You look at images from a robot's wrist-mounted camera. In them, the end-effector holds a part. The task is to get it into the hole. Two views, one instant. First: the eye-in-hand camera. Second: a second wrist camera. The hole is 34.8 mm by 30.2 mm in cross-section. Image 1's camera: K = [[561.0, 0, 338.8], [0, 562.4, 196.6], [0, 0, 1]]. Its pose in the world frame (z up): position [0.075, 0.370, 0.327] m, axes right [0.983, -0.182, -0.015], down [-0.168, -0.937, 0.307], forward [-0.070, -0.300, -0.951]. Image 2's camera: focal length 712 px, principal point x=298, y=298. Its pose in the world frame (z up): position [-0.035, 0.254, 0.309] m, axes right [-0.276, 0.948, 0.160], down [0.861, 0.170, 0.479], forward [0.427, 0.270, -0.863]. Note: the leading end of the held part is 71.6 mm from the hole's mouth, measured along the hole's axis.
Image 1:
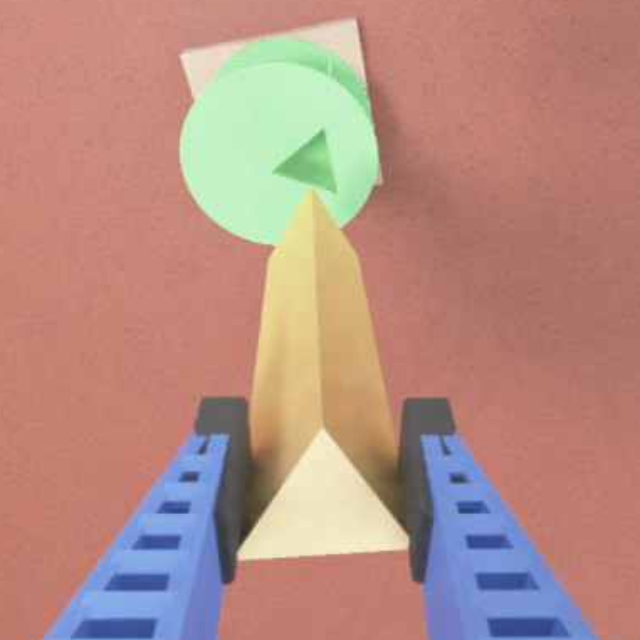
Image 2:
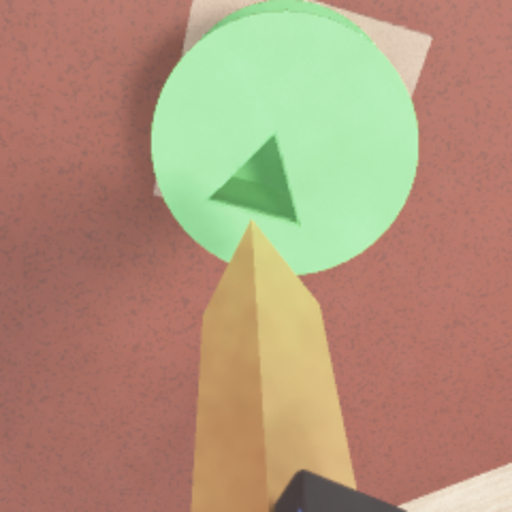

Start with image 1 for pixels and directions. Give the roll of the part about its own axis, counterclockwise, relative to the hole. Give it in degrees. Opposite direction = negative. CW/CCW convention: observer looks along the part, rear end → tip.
19.8

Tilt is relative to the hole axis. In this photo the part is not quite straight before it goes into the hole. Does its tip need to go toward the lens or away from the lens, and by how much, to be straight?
Toward the lens, 6.2°

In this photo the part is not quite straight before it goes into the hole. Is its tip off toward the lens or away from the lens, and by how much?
Away from the lens, 6.2°

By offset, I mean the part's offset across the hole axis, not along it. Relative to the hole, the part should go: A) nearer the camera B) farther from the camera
B

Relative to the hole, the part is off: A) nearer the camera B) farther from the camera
A

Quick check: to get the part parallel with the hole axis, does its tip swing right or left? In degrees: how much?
2.3° right

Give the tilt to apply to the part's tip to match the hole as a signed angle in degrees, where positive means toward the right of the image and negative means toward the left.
+2.3°

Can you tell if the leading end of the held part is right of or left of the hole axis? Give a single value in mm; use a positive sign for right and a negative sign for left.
3

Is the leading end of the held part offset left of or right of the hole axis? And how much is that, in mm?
3 mm right

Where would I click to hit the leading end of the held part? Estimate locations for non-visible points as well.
x=312, y=234

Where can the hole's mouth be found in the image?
x=310, y=166

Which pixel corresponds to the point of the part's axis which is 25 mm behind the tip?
x=314, y=265

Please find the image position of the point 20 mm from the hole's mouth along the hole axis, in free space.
x=309, y=184

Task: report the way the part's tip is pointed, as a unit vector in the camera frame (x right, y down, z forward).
[-0.06, -0.35, 0.93]

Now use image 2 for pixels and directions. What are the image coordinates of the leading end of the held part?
x=258, y=281

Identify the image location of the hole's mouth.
x=260, y=187

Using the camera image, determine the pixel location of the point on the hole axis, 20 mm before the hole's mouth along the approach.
x=257, y=205

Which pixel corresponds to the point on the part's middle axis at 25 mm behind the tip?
x=261, y=331

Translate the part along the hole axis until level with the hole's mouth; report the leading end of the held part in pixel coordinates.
x=266, y=199

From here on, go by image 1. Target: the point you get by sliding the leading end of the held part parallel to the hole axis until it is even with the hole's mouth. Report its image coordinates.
x=316, y=158

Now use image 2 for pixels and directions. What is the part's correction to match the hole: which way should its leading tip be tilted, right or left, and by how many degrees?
Right, 4.7 degrees
